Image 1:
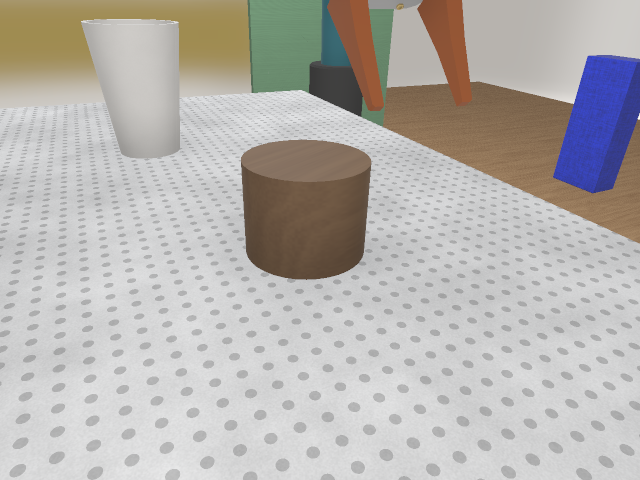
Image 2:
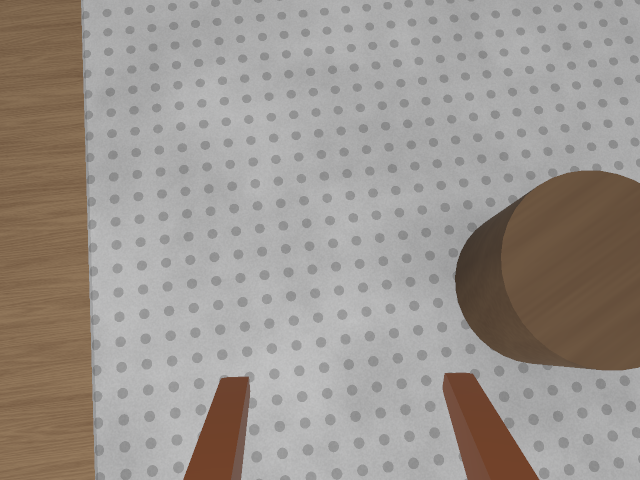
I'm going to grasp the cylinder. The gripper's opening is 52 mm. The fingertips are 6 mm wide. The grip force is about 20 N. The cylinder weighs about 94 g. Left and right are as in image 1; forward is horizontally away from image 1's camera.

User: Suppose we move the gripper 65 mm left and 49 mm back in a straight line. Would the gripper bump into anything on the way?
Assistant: No.
